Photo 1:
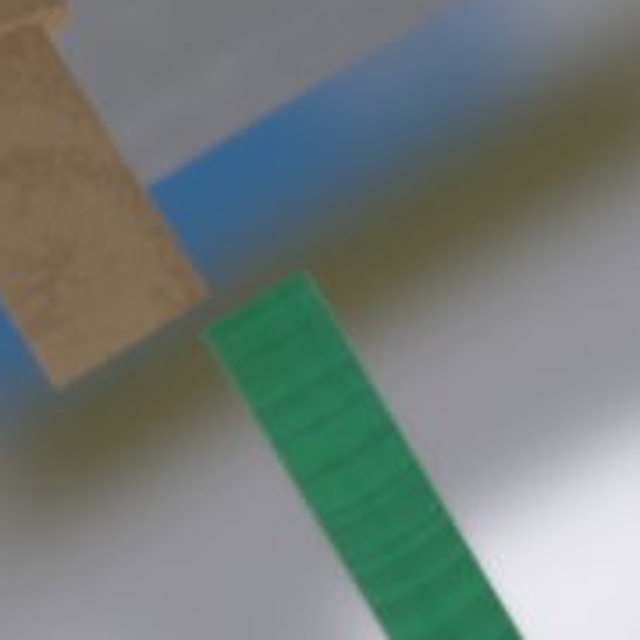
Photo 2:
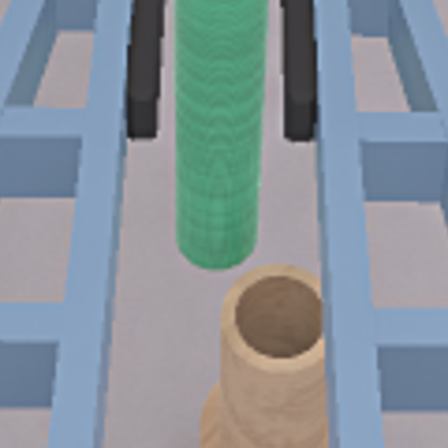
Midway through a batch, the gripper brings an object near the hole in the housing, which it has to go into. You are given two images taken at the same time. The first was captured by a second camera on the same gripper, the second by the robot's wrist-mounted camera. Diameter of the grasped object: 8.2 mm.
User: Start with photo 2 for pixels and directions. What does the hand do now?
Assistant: Tilt the object's back end 2° further from the camera, pivoting on its leading end. Move the object 6 mm to the right and 7 mm nearer to the camera. Then slide it straight in.
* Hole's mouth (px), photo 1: (133, 341)
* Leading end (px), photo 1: (253, 300)
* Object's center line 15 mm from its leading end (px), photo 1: (367, 490)
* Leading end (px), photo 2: (216, 232)
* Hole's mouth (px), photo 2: (280, 316)
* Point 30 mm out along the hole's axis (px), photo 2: (291, 103)
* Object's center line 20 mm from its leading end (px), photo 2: (219, 102)
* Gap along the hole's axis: 2 mm
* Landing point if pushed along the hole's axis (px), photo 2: (216, 244)
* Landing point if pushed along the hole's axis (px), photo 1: (238, 276)
